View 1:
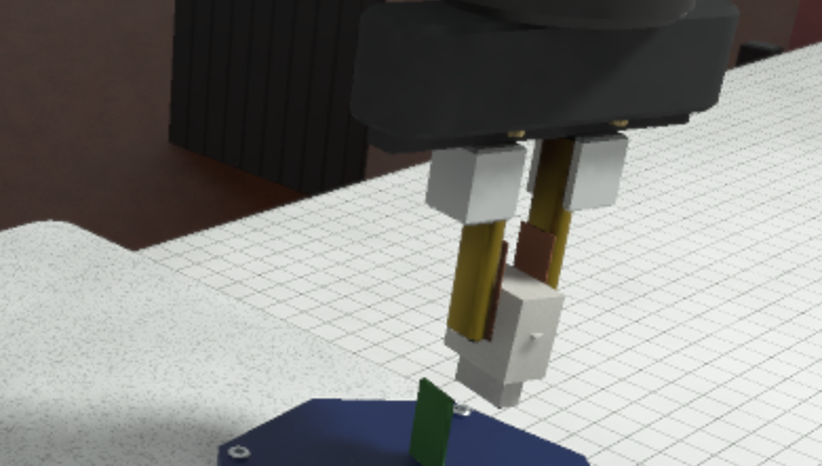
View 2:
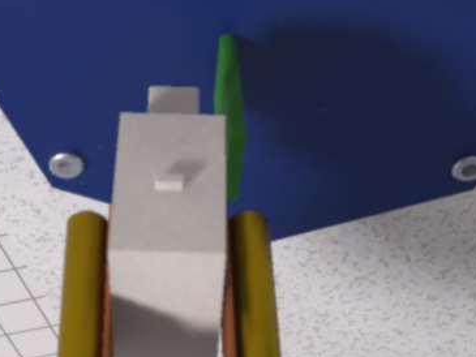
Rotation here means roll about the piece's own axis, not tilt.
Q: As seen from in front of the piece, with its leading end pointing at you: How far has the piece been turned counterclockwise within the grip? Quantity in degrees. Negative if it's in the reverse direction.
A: 0.0
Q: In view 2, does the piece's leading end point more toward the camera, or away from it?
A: away
